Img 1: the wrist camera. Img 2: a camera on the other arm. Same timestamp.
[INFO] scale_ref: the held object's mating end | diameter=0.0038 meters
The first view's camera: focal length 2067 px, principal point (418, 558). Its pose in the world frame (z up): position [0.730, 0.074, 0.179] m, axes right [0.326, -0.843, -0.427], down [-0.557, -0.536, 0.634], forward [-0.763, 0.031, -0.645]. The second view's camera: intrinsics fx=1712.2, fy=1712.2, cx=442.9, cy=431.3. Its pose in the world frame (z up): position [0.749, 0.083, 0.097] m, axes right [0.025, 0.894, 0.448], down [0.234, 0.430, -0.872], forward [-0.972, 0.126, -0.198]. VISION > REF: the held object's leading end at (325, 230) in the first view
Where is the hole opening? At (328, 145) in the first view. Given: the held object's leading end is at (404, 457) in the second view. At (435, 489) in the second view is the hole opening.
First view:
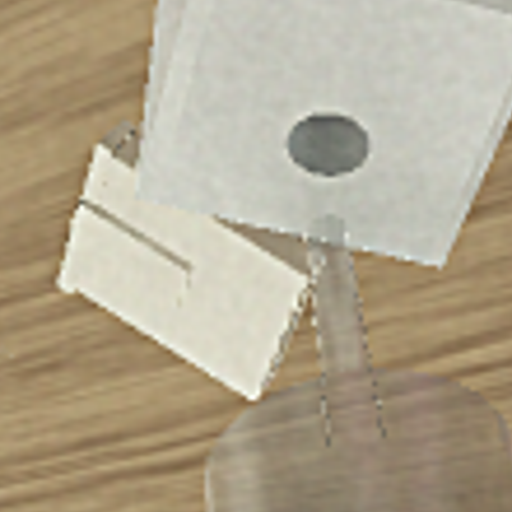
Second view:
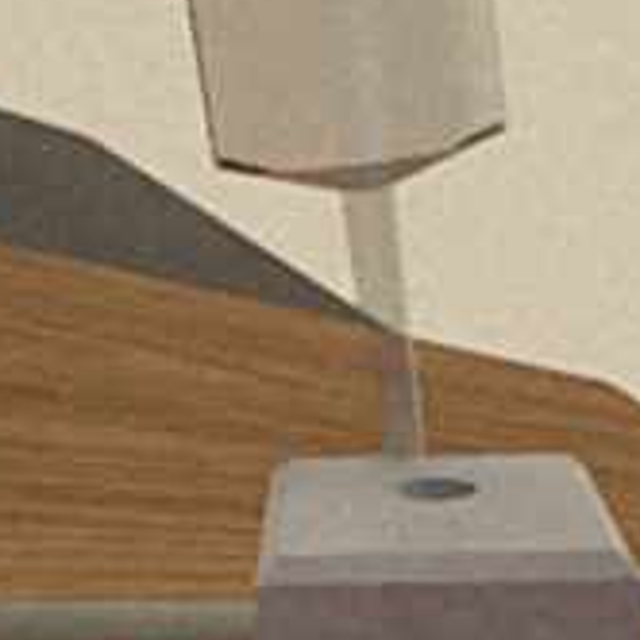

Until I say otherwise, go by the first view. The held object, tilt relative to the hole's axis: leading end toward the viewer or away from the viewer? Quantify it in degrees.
0.8° away

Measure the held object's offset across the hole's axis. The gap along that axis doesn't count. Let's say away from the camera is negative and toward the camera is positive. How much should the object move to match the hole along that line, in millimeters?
+8 mm

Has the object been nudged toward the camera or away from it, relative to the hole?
Away from it

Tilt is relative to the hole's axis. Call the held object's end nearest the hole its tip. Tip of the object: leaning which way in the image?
Left

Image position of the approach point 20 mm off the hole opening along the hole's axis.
(319, 359)

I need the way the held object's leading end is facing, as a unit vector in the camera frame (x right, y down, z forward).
[-0.13, -0.80, 0.59]

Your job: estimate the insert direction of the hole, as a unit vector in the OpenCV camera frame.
[0.00, -0.81, 0.59]

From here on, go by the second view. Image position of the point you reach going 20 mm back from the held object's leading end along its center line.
(367, 188)

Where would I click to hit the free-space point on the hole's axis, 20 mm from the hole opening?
(435, 200)

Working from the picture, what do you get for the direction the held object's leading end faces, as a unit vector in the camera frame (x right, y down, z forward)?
[0.12, 0.95, 0.28]

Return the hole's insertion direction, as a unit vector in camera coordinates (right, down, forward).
[0.00, 0.97, 0.23]

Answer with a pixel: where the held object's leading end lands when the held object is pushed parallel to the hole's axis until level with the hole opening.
(404, 461)

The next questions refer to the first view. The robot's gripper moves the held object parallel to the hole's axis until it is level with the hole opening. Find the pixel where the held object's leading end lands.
(326, 226)

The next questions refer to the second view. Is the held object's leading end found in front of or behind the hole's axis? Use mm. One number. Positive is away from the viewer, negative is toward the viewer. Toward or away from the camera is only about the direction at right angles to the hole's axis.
+8

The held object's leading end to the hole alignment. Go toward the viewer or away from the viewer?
Toward
